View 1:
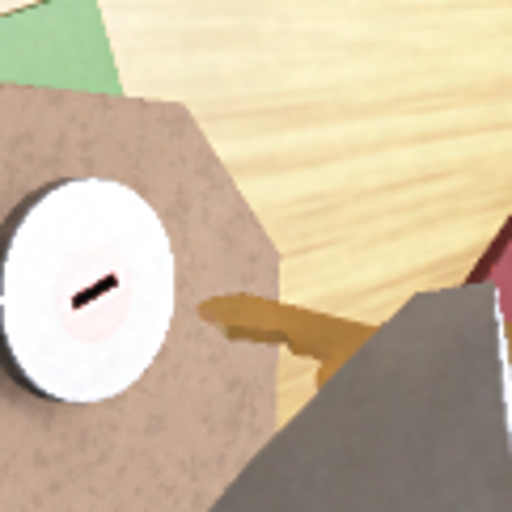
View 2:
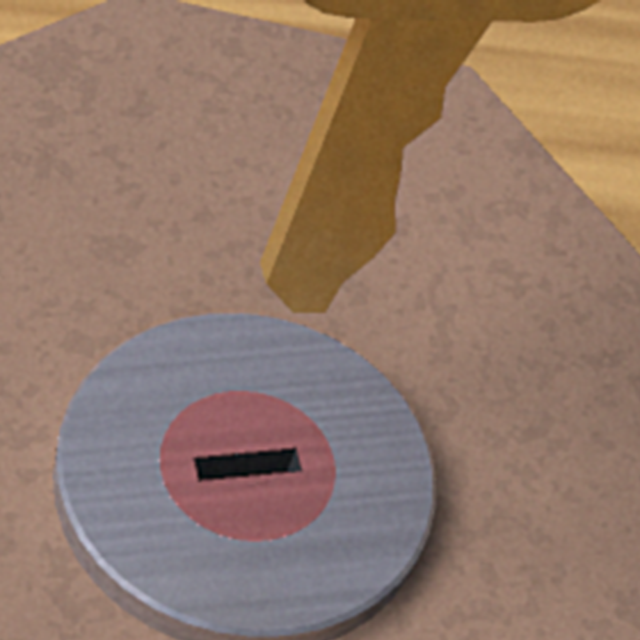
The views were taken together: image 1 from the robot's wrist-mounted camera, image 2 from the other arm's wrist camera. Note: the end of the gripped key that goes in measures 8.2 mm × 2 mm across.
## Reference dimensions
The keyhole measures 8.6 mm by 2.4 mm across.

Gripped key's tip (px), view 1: x=205, y=308
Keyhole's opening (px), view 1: x=94, y=291
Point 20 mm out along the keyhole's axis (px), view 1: x=207, y=300
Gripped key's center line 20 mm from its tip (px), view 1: x=321, y=339
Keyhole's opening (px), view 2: x=247, y=464
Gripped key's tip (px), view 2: x=306, y=302
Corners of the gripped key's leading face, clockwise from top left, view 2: x=286, y=291, x=319, y=291, x=325, y=312, x=292, y=313
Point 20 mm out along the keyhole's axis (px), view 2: x=296, y=312
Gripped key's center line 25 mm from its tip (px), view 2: x=427, y=19
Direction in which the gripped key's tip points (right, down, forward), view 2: [-0.15, 0.53, 0.84]
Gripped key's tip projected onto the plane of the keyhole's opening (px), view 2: x=256, y=456
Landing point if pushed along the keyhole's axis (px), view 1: x=91, y=298
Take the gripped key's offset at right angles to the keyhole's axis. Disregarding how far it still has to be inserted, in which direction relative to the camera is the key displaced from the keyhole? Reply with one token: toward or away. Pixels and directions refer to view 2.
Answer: away
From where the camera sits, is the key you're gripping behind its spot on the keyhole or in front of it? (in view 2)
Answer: Behind
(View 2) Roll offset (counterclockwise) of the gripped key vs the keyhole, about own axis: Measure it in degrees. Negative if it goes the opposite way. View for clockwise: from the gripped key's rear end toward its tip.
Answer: 0
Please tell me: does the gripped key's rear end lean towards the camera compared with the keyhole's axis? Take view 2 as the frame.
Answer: No
